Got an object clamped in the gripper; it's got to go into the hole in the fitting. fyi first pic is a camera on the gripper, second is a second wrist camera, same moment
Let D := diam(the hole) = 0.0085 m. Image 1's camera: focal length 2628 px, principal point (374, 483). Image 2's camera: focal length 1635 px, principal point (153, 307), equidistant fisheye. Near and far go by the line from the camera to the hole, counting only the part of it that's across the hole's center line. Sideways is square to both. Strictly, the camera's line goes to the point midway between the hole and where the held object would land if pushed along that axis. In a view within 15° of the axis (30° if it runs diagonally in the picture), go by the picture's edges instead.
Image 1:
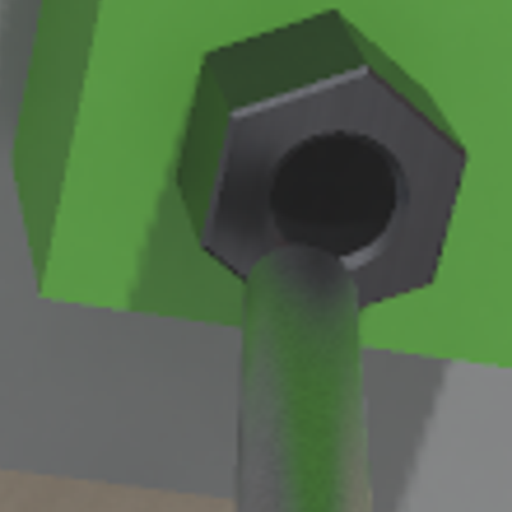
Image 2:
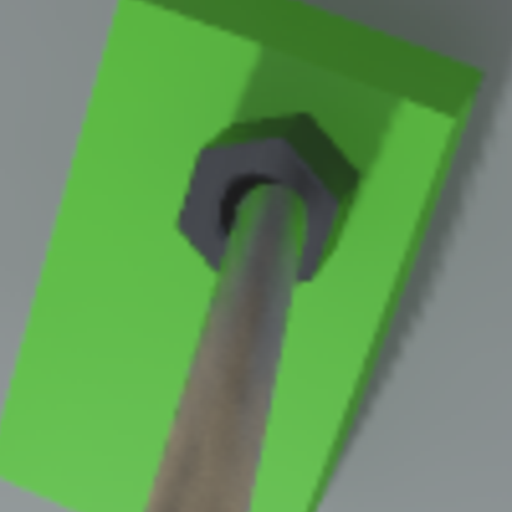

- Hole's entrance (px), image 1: (335, 202)
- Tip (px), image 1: (299, 298)
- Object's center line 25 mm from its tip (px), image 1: (302, 456)
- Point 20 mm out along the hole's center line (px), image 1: (397, 325)
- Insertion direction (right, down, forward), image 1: [-0.20, -0.46, 0.87]
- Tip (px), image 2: (272, 217)
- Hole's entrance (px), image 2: (255, 216)
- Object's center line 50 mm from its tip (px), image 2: (211, 456)
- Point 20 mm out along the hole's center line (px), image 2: (202, 274)
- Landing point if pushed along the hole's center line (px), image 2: (291, 195)
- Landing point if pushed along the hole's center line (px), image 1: (278, 248)
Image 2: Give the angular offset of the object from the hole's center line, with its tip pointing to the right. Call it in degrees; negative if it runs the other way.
-9
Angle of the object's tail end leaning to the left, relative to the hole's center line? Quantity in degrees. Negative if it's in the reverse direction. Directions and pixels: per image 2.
-9
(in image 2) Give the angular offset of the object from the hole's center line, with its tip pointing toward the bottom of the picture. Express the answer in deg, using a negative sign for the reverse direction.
-4
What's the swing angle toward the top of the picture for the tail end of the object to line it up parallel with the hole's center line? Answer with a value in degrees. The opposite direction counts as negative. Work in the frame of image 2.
4
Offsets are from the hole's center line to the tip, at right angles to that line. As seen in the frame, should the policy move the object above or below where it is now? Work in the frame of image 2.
Below
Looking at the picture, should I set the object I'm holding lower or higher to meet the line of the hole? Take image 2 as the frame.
lower
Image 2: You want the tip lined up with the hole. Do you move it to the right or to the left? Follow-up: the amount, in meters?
Left, 0.0040 m
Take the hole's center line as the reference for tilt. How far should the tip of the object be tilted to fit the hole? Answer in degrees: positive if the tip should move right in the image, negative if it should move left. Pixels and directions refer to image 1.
-7°
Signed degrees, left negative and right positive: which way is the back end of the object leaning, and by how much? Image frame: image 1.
-7°
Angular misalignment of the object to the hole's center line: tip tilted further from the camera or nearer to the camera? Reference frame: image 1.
Further
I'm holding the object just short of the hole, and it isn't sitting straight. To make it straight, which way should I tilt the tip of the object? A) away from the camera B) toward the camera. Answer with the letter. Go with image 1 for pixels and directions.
B
